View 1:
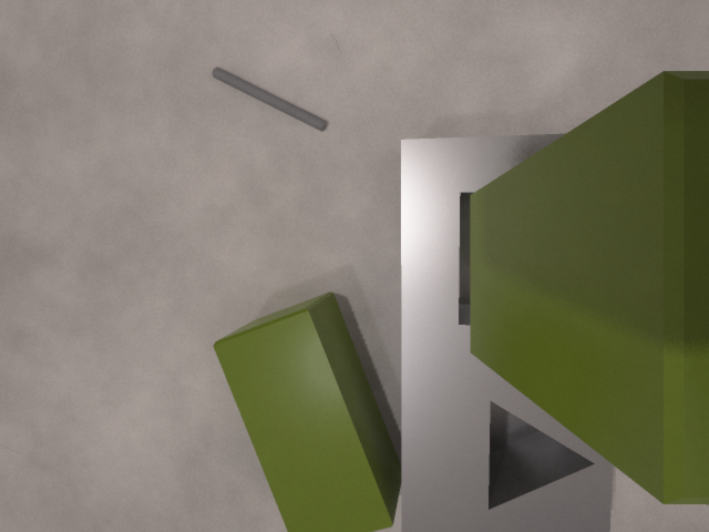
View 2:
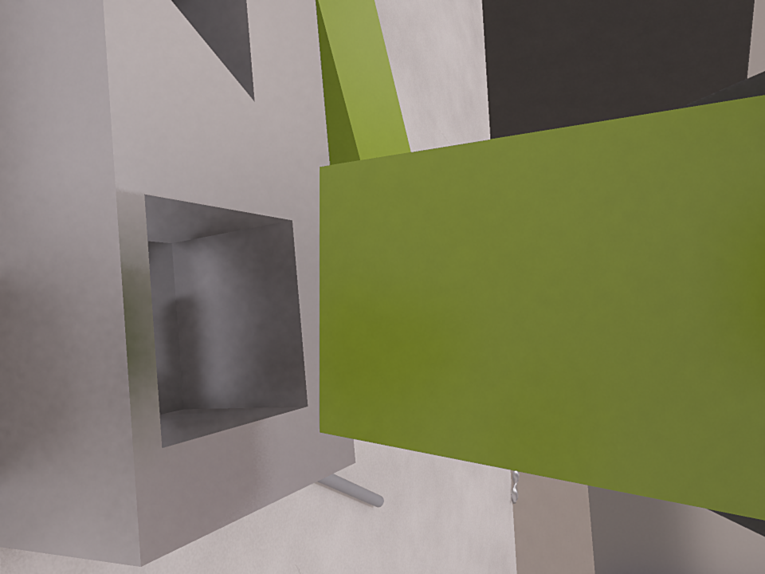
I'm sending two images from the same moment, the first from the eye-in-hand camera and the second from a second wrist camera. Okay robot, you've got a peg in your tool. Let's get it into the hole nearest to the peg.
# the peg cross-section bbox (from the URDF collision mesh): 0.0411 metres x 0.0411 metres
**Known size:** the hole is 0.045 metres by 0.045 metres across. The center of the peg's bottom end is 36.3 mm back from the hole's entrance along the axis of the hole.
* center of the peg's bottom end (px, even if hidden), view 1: (547, 273)
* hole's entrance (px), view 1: (528, 259)
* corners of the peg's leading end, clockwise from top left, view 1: (474, 200), (622, 199), (622, 347), (474, 347)
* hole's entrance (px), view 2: (237, 315)
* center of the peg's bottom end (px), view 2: (392, 297)
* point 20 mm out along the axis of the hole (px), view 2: (317, 306)
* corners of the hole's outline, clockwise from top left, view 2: (144, 194), (292, 220), (307, 406), (162, 448)
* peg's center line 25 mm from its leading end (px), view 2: (519, 299)
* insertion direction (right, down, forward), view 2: [-0.88, 0.11, 0.46]
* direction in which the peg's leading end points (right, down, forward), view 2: [-0.79, 0.00, 0.61]
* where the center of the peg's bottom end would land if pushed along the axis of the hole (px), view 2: (237, 314)
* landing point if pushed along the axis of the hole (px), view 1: (528, 260)
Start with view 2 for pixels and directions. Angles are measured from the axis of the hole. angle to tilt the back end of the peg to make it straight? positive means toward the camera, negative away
-10°
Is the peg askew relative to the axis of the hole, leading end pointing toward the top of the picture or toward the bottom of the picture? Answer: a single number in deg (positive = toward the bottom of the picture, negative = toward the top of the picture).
-6
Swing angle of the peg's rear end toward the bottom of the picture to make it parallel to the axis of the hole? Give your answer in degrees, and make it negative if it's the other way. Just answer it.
-6
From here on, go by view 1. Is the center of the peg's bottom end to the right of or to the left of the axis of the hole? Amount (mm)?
0.0 mm
